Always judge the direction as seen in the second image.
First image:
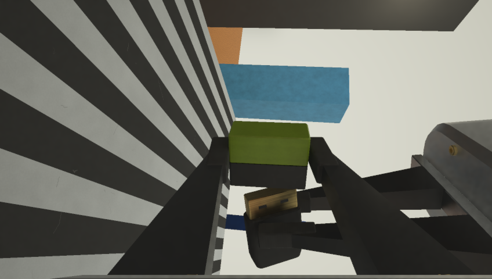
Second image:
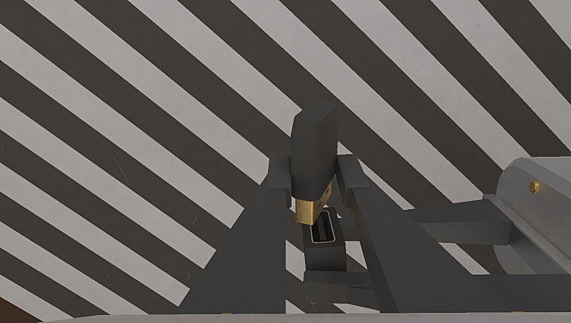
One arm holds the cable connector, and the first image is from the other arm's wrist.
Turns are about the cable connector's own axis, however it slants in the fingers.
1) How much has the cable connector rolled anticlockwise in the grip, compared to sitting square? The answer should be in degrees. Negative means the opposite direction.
-22.1

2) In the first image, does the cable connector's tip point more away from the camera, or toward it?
toward

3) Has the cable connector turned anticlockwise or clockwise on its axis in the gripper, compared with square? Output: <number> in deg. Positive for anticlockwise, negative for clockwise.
-22.1
